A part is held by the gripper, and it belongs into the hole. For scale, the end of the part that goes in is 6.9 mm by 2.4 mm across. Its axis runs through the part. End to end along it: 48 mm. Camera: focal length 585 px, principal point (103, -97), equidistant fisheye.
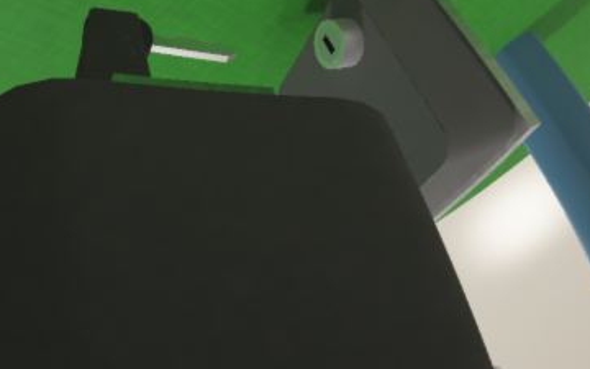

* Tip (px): (234, 53)
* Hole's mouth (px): (328, 44)
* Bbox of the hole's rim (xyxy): [322, 33, 335, 55]
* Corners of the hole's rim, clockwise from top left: (325, 33), (335, 49), (331, 55), (322, 39)
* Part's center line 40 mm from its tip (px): (110, 34)
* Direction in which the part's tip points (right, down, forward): [0.98, 0.18, 0.04]
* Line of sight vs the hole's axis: 52°
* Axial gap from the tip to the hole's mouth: 38.1 mm
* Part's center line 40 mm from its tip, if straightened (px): (113, 62)
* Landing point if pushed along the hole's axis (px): (329, 43)
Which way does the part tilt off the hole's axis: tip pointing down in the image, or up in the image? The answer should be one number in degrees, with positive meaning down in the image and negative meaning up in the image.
12
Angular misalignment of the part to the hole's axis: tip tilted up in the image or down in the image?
Down
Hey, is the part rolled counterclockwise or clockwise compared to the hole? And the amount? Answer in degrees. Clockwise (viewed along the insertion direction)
Can't tell exactly from this view: probably between 8° clockwise and 24° counterclockwise. I'd look again from closer, or from another side.
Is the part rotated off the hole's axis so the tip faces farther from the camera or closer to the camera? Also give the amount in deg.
Closer, 10°
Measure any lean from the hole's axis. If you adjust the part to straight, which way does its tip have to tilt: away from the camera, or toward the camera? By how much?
Away from the camera, 10 degrees
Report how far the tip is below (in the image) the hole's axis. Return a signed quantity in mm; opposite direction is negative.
-0.4
